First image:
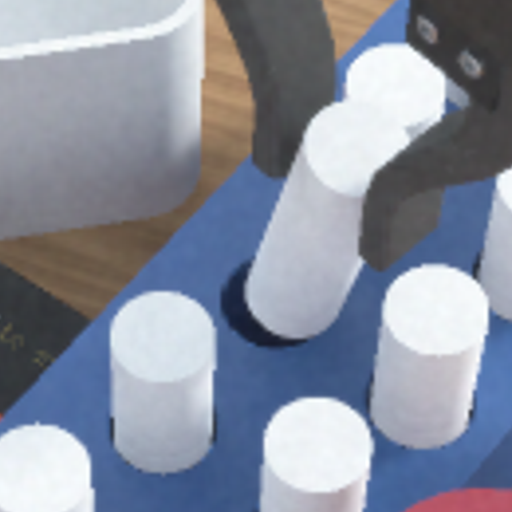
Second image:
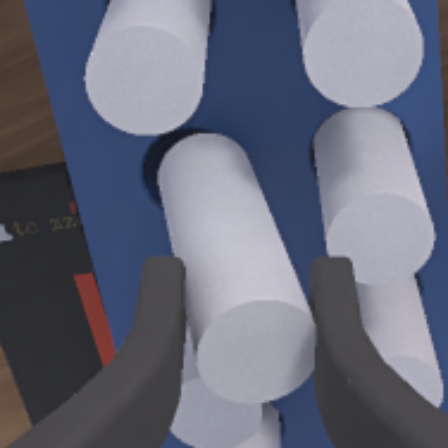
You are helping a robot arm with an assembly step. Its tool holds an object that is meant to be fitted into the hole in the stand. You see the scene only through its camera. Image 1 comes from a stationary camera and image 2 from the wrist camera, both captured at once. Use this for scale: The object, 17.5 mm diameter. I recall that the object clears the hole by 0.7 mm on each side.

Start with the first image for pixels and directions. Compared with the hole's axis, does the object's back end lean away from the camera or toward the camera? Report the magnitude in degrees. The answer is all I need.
5° toward
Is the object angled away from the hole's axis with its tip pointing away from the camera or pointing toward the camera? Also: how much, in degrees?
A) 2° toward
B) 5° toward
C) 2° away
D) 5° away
D
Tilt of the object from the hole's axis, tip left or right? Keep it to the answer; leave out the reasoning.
Left
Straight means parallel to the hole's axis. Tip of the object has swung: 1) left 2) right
1
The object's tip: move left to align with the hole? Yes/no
Yes
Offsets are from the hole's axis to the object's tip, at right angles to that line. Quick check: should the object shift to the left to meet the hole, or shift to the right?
It should shift to the left.
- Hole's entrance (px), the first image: [275, 301]
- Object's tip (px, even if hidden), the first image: [292, 296]
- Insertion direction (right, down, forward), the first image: [0.05, 0.47, 0.88]
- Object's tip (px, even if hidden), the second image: [204, 173]
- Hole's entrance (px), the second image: [191, 174]
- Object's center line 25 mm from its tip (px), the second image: [224, 238]
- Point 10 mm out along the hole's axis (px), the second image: [188, 199]
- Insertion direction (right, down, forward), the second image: [0.00, -0.49, 0.87]
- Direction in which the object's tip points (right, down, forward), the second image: [-0.17, -0.45, 0.87]
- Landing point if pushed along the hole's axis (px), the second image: [204, 166]
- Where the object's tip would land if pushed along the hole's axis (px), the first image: [292, 304]
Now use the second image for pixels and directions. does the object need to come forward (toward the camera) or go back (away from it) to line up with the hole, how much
back, 2.0 mm
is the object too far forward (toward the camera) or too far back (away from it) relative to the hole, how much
too far forward, 2.0 mm
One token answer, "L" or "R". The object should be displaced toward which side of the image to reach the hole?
L
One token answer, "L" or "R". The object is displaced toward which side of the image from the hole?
R
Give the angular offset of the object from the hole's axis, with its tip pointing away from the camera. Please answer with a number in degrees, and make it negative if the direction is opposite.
3
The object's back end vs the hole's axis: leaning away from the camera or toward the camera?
Toward
